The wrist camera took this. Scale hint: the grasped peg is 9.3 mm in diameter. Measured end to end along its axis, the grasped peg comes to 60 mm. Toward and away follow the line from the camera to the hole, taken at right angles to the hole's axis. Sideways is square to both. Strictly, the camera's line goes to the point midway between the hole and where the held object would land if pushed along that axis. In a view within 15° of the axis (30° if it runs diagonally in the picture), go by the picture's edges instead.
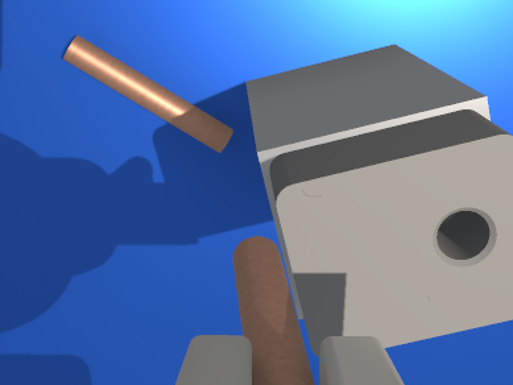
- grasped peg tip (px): [256, 257]
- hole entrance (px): [464, 237]
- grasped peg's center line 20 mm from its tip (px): [267, 311]
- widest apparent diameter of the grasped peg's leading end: 48 px
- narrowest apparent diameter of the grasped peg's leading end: 42 px
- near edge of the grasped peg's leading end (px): [246, 238]
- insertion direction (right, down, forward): [0.00, -0.30, 0.96]
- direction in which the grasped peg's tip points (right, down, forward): [-0.05, -0.36, 0.93]
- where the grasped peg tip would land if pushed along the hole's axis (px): [255, 251]
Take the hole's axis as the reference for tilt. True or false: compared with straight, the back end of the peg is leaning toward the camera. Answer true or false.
false
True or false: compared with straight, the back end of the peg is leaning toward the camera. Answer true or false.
false
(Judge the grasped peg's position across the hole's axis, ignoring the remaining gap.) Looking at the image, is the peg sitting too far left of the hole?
Yes
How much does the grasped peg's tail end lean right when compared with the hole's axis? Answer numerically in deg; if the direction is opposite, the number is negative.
1
